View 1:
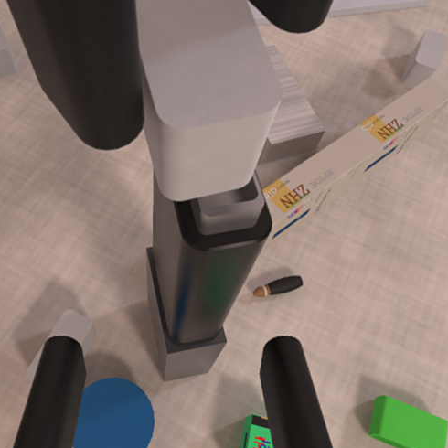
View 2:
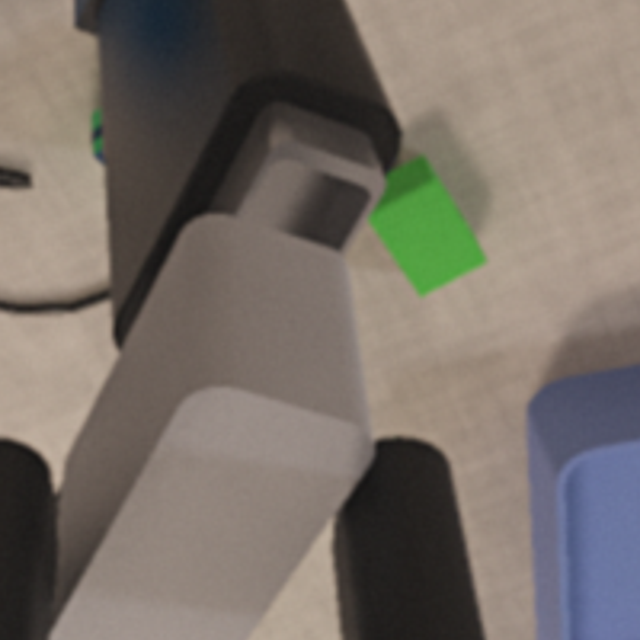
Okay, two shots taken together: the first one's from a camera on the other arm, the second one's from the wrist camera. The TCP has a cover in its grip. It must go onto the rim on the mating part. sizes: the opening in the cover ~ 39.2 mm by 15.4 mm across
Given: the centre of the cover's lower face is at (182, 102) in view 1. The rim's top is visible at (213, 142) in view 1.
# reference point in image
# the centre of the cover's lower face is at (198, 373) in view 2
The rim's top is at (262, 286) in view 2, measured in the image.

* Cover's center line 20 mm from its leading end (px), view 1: (186, 23)
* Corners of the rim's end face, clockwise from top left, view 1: (167, 85), (223, 78), (267, 207), (203, 218)
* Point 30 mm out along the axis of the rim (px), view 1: (234, 37)
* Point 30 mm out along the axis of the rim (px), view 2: (300, 467)
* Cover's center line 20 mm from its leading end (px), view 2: (199, 525)
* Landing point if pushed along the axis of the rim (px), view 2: (186, 276)
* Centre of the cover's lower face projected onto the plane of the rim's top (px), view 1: (178, 154)

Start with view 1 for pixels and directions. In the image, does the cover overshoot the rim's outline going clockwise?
No.

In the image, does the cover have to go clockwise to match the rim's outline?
Yes.

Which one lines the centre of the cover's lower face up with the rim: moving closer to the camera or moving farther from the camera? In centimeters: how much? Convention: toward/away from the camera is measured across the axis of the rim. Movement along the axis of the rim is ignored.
Farther, 0.48 cm

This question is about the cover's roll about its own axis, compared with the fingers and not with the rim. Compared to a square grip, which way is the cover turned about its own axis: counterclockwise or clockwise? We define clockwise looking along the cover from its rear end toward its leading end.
Clockwise

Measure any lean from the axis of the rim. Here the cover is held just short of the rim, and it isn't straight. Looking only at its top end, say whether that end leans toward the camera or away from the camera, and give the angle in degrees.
Toward the camera, 6°

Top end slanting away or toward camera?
toward

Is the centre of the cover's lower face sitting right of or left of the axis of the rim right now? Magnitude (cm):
Left, 0.79 cm
